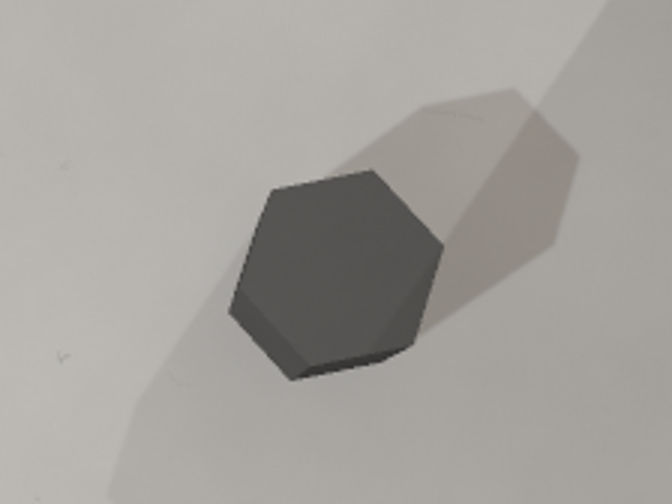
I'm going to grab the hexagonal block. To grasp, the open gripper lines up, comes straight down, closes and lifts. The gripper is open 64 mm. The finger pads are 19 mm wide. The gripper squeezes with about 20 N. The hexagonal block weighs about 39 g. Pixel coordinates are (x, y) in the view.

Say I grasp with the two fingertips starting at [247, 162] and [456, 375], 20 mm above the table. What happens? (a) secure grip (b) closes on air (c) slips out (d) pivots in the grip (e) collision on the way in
a
